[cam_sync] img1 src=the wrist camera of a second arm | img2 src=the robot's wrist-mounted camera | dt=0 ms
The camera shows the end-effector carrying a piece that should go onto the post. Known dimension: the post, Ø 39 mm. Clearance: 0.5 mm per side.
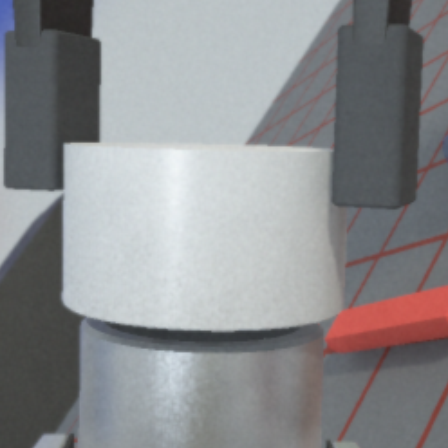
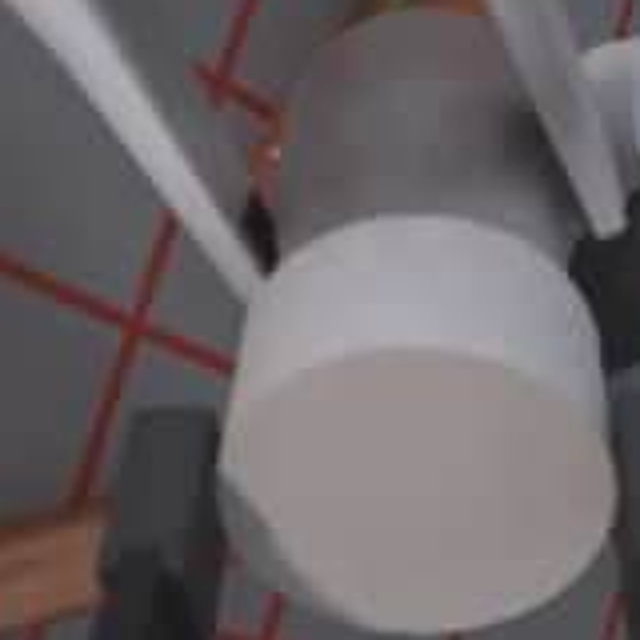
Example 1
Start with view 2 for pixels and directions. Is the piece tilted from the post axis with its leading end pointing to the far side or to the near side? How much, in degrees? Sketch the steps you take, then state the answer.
Leading end at [420, 364]
20 mm back along its center line: [416, 473]
If it were straight, that would be at [416, 473]
The difference has a component of 0.0 px to the near side
At about 6.37 px/mm, that's 0.0 / 6.37 = 0.0 mm
Its rear end leans asin(0.0 / 20) = 0° that way
Answer: 0°
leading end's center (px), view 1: [203, 301]
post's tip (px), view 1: [202, 319]
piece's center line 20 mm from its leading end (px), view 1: [206, 177]
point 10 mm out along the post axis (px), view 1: [204, 258]
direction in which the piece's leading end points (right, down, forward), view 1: [-0.02, 1.00, 0.10]
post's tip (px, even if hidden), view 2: [420, 349]
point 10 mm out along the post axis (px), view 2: [419, 400]
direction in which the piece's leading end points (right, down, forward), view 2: [0.01, -0.56, 0.83]
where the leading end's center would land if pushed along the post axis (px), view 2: [420, 349]
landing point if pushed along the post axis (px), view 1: [202, 319]
